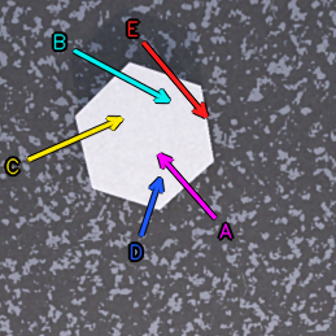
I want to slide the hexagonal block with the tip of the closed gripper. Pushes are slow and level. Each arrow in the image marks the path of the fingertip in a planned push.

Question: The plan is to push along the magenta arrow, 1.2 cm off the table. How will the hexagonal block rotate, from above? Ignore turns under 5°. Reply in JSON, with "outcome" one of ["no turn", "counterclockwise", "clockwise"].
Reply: {"outcome": "no turn"}
